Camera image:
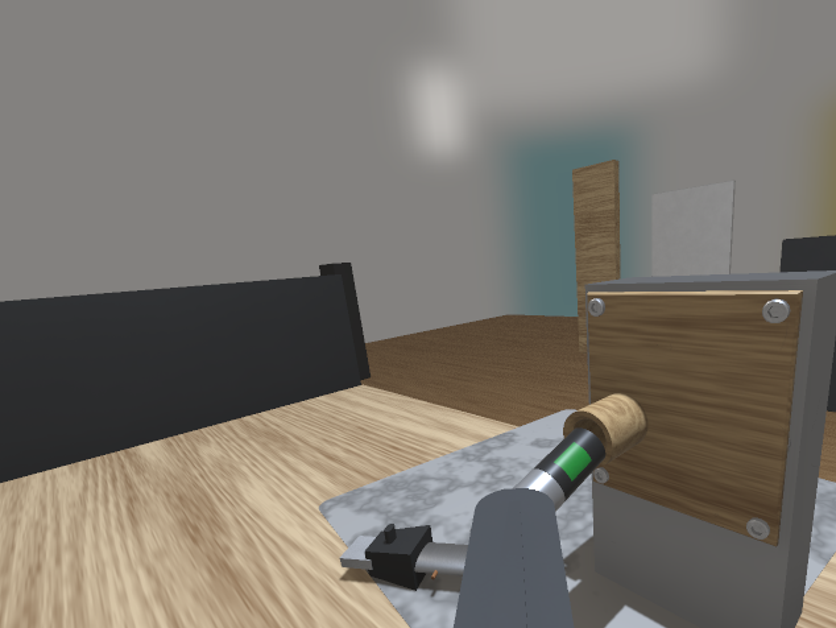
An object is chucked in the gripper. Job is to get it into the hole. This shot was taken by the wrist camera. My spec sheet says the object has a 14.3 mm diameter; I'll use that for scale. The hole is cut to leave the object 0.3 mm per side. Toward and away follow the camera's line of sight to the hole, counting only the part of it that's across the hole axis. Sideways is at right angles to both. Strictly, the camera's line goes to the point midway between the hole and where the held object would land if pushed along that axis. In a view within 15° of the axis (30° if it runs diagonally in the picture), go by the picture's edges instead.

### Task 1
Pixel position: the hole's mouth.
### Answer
(586, 439)
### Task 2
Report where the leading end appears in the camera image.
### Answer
(588, 444)
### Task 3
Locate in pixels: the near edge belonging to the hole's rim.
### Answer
(600, 432)
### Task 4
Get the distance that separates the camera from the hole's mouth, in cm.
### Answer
16.2 cm
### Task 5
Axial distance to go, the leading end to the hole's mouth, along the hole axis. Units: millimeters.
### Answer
5 mm
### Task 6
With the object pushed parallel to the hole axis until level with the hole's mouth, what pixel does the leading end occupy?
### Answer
(597, 439)
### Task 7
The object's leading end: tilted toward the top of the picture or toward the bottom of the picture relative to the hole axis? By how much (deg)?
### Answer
up, 13°
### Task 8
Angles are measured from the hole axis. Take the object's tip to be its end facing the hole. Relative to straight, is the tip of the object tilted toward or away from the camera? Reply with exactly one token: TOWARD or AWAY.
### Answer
TOWARD
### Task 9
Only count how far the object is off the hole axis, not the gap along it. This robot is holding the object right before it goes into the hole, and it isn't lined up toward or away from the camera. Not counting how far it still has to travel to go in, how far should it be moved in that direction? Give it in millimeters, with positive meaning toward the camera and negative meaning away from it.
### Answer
-5 mm
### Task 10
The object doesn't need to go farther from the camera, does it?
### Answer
Yes, it does.
